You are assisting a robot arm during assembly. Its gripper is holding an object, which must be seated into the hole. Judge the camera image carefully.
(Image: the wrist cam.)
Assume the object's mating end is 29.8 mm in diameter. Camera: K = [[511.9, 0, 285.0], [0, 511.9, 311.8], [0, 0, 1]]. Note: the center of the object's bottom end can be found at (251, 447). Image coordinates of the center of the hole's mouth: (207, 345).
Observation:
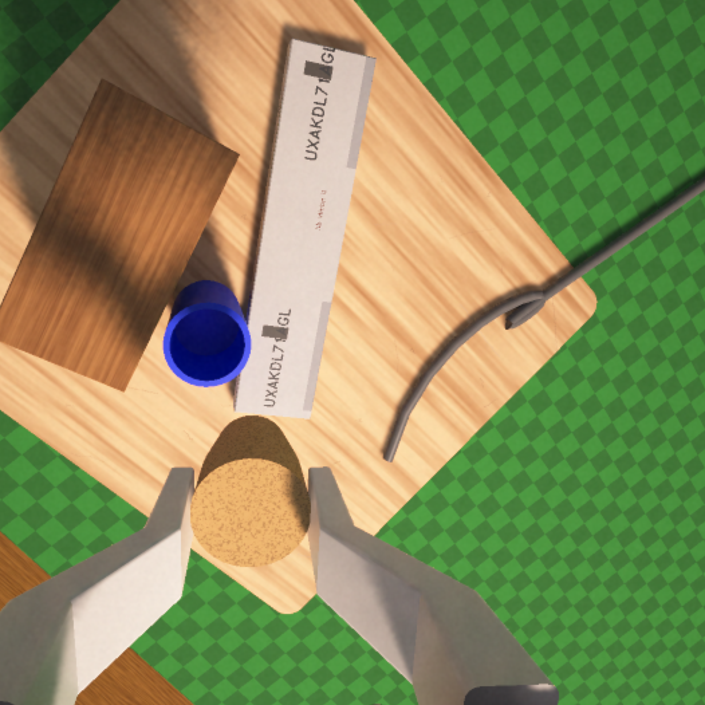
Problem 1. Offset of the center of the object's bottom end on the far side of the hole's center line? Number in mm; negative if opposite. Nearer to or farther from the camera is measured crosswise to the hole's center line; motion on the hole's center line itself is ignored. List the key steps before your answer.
Leading end at (251, 447), hole at (207, 345)
Gap along the axis ≈ 45.6 mm
Pushed straight in, it lands at (241, 397)
Its miss has a component of 56.3 px away from the camera
Scale that way ≈ 2.33 px/mm
Offset = 56.3 / 2.33 = 24.2 mm
Final answer: 24.2
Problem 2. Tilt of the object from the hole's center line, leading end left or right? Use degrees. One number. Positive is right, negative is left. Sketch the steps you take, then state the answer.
Leading end at (251, 447)
30 mm back along its center line: (251, 499)
If it were straight, that would be at (262, 498)
The difference has a component of 11.1 px left
At about 3.69 px/mm, that's 11.1 / 3.69 = 3.0 mm
Its tail end leans asin(3.0 / 30) = 6° that way, so its leading end points right
Final answer: 6
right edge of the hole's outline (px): (244, 340)
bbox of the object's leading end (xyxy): [217, 415, 286, 479]
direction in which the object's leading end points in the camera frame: [-0.06, -0.21, 0.98]
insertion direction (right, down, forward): [-0.16, -0.20, 0.97]
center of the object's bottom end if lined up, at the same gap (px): (209, 383)
